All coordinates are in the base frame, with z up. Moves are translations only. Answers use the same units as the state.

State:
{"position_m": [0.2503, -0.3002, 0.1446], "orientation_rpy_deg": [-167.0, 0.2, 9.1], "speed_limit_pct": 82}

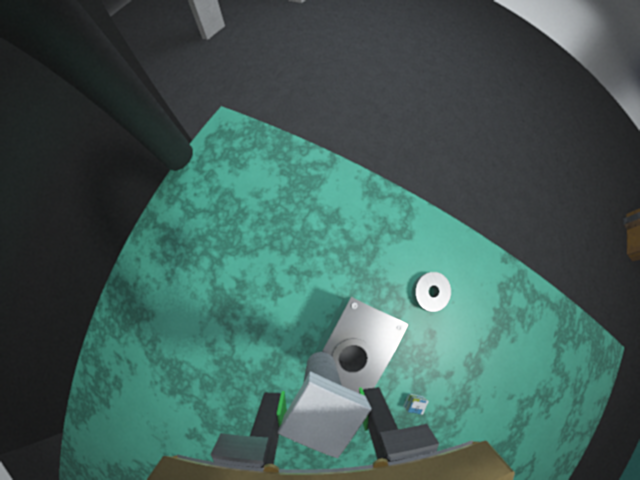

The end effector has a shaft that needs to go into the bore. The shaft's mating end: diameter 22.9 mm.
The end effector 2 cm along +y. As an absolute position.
[0.2503, -0.2802, 0.1446]
